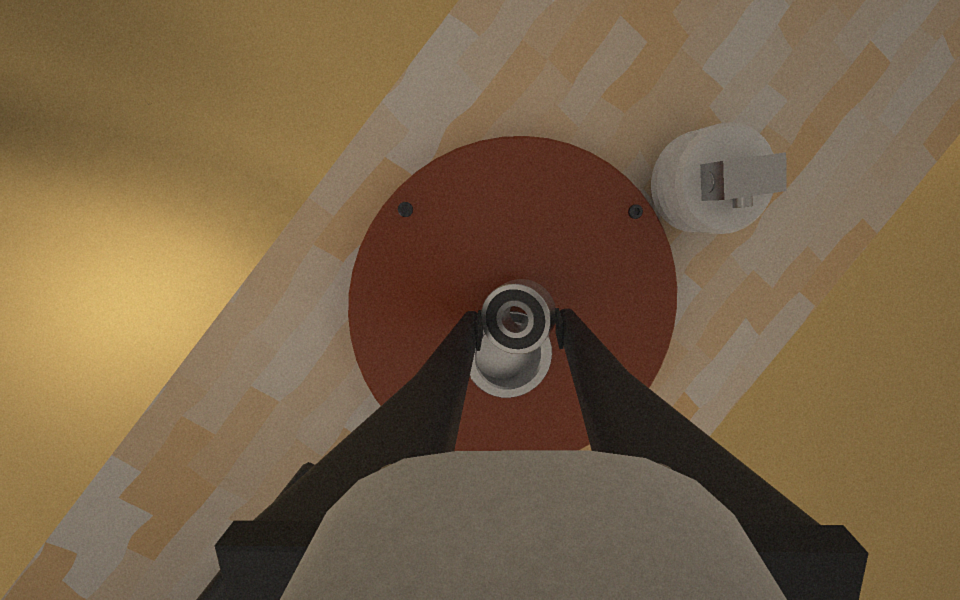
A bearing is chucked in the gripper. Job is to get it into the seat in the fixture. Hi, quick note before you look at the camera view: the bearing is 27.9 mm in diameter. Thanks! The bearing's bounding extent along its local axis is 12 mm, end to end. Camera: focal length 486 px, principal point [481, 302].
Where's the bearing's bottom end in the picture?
[522, 312]

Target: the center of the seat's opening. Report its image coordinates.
[509, 356]

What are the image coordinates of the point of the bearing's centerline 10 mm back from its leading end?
[515, 318]

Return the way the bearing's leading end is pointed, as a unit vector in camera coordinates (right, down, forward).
[0.33, -0.21, 0.92]

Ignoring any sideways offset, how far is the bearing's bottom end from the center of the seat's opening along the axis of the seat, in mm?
7.7 mm

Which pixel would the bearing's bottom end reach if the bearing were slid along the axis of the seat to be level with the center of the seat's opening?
[517, 309]

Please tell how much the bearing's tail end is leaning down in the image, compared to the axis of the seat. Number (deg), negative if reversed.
2

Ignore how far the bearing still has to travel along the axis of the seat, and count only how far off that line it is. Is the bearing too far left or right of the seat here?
right

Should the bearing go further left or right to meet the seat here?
left

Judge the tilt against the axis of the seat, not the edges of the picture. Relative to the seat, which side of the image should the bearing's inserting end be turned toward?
Left

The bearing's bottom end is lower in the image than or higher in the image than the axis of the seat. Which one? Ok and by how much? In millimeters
20.2 mm higher
